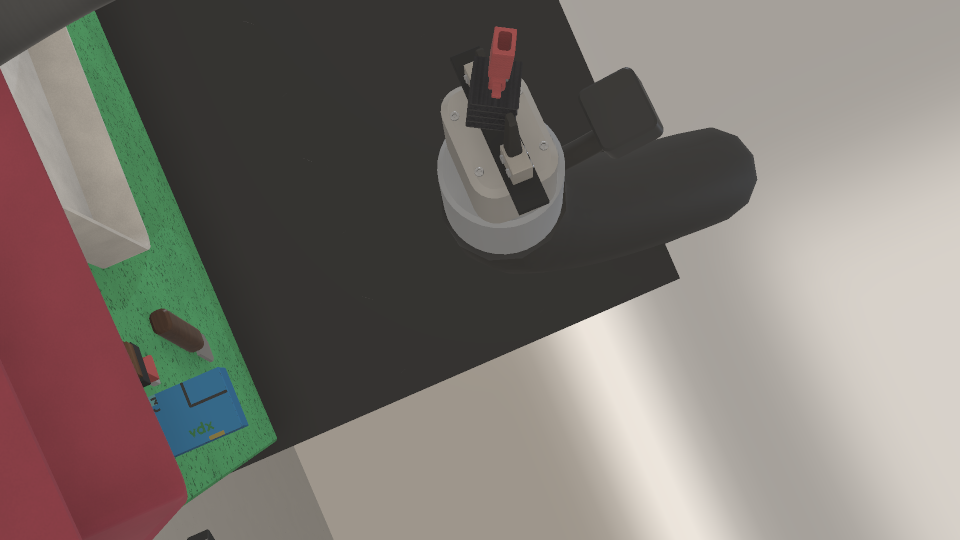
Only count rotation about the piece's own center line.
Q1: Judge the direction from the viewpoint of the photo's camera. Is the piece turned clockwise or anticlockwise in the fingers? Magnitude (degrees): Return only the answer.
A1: clockwise, 28 degrees

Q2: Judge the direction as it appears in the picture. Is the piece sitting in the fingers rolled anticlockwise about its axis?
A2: no

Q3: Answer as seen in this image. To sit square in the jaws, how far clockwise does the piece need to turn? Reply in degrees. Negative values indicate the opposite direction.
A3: -28

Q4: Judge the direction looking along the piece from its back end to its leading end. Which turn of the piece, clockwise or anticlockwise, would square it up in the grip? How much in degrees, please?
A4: clockwise, 28 degrees

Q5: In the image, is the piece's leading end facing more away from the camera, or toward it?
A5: toward
